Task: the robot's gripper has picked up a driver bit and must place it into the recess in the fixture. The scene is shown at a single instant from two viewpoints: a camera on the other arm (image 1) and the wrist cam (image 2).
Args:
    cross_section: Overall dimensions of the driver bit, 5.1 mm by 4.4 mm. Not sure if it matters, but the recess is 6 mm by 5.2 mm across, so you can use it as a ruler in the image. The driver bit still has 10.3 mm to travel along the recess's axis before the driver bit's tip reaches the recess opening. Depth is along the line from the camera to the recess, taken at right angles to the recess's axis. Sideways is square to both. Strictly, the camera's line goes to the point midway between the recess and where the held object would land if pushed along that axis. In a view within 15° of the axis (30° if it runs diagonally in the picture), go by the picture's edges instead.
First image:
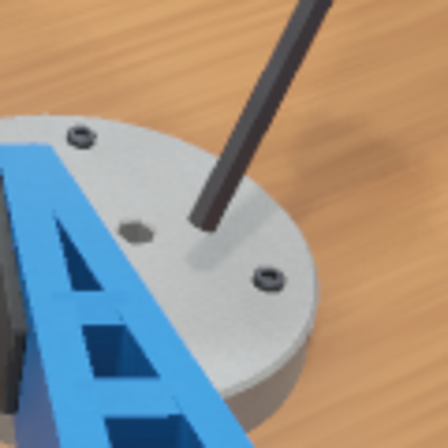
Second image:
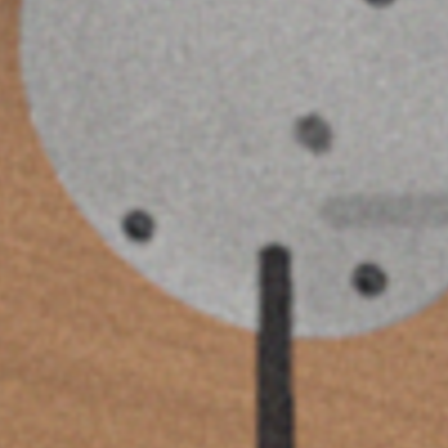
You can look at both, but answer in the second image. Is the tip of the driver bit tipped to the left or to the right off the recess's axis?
Left
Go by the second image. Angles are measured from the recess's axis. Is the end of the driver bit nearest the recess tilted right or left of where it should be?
left
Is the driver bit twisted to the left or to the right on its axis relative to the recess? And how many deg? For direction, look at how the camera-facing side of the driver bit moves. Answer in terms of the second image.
Can't tell exactly from this view: probably between 18.0 deg left and 15.0 deg right. A closer look or another angle would help.
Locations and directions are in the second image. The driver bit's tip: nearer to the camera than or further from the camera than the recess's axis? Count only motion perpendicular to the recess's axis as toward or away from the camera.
Further
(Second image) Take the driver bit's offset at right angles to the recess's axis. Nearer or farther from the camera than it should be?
farther
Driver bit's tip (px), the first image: [201, 225]
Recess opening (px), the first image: [136, 230]
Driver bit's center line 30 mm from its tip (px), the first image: [291, 49]
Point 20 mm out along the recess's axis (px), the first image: [155, 126]
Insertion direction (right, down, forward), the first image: [-0.06, 0.86, 0.51]
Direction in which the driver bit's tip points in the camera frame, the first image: [-0.39, 0.88, 0.26]
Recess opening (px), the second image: [313, 135]
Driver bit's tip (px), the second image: [274, 256]
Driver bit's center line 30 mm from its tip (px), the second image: [275, 397]
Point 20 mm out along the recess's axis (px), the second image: [249, 207]
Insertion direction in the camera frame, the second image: [0.36, -0.53, 0.77]
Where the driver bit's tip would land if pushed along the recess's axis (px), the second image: [305, 219]
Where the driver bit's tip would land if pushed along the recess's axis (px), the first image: [190, 279]
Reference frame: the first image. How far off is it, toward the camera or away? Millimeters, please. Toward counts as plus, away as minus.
+9.0 mm
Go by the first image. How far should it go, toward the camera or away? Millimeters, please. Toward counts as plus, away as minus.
-9.0 mm
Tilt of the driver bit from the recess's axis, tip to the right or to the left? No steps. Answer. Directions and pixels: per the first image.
Left
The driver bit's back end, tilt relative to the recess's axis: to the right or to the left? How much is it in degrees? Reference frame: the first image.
Right, 15.3 deg
